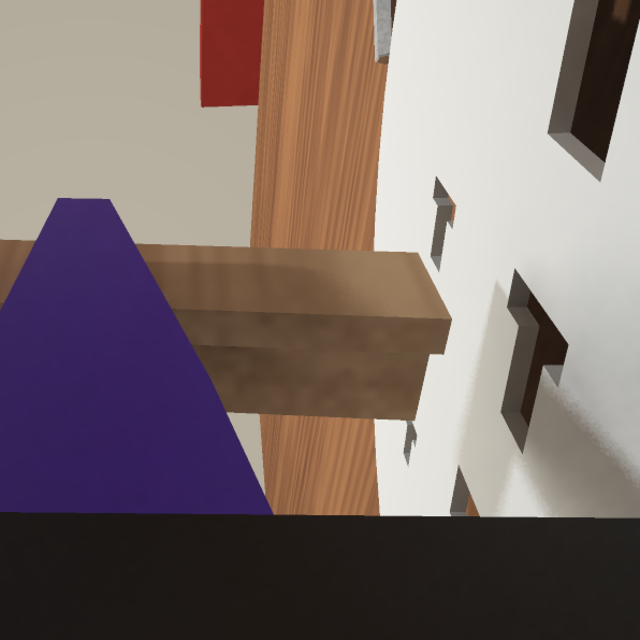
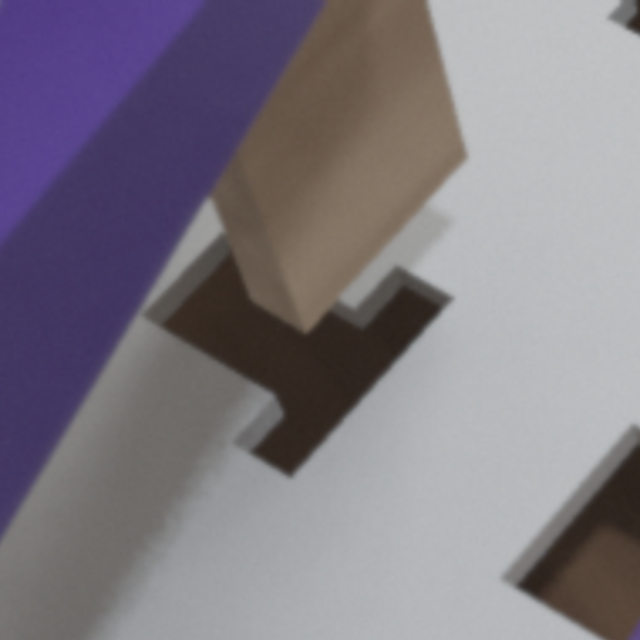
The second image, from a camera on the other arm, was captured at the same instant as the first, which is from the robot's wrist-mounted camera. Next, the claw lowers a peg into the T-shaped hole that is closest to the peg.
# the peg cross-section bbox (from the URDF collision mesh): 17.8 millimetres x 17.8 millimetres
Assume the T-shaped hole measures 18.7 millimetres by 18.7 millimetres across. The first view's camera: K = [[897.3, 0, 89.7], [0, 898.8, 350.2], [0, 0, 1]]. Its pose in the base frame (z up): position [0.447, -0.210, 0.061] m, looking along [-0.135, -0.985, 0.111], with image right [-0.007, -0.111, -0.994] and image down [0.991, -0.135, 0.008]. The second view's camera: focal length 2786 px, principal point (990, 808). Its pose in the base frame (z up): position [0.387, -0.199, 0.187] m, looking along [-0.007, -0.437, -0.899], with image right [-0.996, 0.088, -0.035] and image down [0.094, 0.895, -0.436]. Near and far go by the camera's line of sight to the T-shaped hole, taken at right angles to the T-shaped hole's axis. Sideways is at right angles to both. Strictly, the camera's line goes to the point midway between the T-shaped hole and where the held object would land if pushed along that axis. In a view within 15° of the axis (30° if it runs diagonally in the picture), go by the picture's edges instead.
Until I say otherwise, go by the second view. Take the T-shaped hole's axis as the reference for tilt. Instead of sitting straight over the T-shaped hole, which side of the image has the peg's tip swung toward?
Left

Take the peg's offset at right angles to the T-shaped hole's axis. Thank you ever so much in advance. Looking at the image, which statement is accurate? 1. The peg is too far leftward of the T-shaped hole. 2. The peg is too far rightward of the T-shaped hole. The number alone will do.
2

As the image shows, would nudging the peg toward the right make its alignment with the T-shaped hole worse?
Yes

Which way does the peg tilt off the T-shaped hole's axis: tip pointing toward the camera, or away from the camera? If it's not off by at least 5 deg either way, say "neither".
neither

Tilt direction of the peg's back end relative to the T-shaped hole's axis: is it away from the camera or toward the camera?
Toward

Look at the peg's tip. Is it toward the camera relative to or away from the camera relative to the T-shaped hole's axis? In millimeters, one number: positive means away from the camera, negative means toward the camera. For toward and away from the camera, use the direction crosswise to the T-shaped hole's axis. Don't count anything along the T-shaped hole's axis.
2.5

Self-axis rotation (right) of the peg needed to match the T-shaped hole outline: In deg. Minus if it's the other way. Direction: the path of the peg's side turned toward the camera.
0
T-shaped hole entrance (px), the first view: (524, 370)
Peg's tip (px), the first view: (420, 345)
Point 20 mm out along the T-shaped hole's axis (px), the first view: (356, 371)
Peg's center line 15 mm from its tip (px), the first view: (301, 340)
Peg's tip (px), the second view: (289, 184)
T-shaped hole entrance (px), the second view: (276, 329)
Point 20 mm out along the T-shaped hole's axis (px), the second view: (197, 152)
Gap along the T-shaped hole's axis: 11.2 mm
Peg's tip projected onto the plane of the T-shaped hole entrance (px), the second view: (328, 280)
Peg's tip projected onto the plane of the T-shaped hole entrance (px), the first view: (511, 344)
